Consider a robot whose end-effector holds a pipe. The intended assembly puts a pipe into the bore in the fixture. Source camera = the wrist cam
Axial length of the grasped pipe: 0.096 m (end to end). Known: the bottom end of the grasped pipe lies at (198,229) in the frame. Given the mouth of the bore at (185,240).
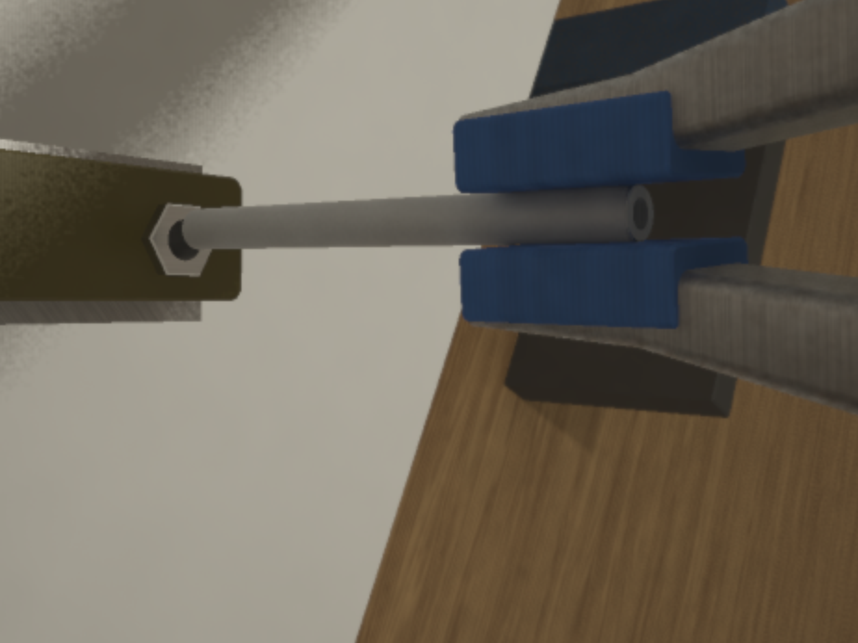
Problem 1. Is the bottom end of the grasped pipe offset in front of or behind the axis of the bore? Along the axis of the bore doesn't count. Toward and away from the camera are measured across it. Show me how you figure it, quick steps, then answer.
Tip at (198,229), bore at (185,240)
Gap along the axis ≈ 9.5 mm
Pushed straight in, it lands at (169,231)
Its miss has a component of 14.6 px toward the viewer
Scale that way ≈ 4.02 px/mm
Offset = 14.6 / 4.02 = 3.6 mm
Final answer: in front

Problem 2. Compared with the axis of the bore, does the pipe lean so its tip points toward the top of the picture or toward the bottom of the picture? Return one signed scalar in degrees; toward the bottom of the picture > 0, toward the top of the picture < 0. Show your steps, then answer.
Tip at (198,229)
50 mm back along its center line: (387,222)
If it were straight, that would be at (387,218)
The difference has a component of 4.3 px toward the bottom of the picture
At about 6.05 px/mm, that's 4.3 / 6.05 = 0.7 mm
Its back end leans asin(0.7 / 50) = 1° that way, so its tip points toward the top of the picture
Final answer: -1
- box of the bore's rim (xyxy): [168, 219, 201, 260]
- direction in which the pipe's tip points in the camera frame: [-0.77, -0.02, 0.64]
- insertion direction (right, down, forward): [-0.77, -0.01, 0.64]
